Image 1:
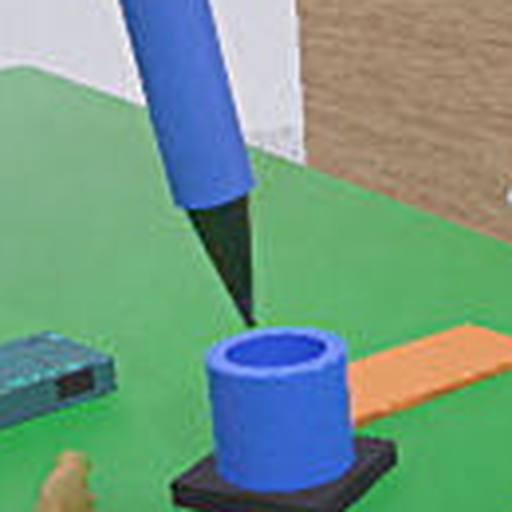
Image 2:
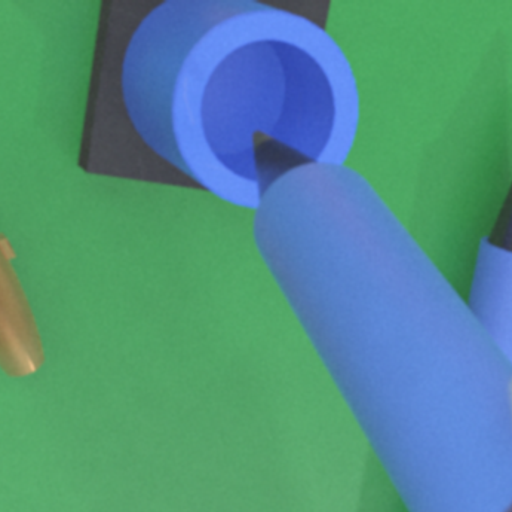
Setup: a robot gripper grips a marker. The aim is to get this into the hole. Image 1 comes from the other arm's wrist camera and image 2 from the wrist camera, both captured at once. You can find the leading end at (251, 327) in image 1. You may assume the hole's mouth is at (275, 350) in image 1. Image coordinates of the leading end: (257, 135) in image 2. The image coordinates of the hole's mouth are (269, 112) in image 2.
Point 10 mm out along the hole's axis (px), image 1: (272, 309)
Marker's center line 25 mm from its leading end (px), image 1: (224, 228)
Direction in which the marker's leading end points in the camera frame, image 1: [0.19, 0.86, 0.48]
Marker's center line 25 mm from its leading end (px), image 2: (300, 197)
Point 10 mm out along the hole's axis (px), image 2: (293, 124)
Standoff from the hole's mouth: 6 mm
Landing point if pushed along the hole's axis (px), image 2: (243, 127)
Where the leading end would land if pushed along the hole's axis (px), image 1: (253, 353)
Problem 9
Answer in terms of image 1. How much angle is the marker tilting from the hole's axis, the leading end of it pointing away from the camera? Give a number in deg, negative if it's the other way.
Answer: 7
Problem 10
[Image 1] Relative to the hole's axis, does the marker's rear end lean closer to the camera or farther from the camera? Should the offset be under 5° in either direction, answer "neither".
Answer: Closer
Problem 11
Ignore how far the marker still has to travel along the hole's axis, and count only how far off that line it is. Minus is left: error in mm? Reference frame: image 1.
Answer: -5 mm
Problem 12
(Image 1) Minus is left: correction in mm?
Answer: 5 mm
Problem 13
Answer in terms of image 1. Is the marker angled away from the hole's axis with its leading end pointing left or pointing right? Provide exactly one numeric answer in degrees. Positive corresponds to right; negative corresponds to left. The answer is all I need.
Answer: 10
